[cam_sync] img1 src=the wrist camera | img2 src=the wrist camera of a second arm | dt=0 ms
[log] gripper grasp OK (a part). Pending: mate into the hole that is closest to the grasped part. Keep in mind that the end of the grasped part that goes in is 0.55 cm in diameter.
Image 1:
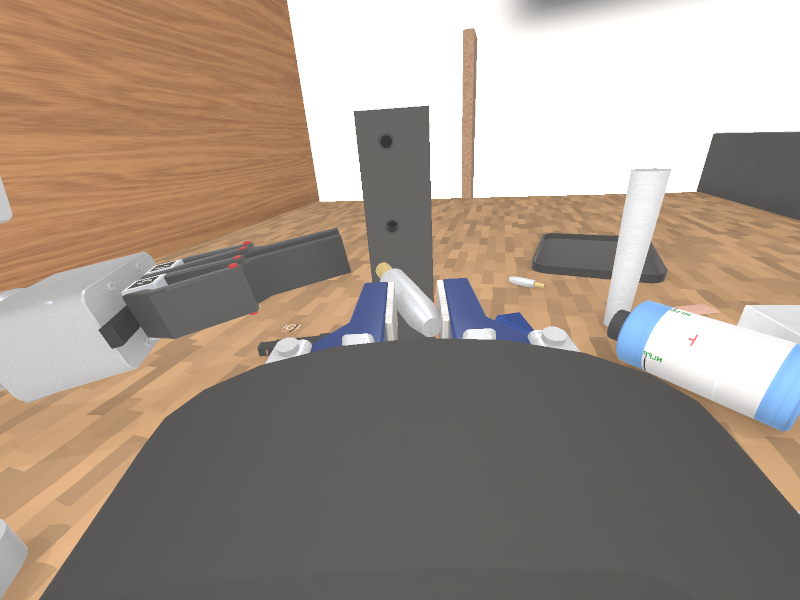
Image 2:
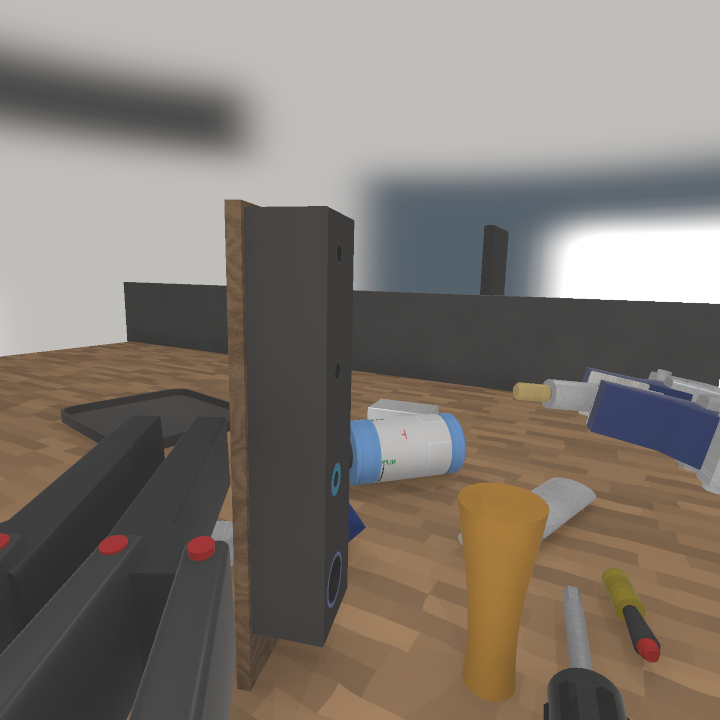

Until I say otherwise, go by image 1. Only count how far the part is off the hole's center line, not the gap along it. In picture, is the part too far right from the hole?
No
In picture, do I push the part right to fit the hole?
Yes
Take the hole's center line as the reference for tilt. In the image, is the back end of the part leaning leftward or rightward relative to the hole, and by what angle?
Rightward, 21°
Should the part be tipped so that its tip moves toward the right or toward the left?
Its tip should move toward the right.
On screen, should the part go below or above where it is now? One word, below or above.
above
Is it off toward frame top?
No
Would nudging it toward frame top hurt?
No
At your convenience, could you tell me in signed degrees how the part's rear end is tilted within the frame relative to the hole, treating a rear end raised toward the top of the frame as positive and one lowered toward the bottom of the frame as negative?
-4°
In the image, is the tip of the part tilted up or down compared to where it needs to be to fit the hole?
up
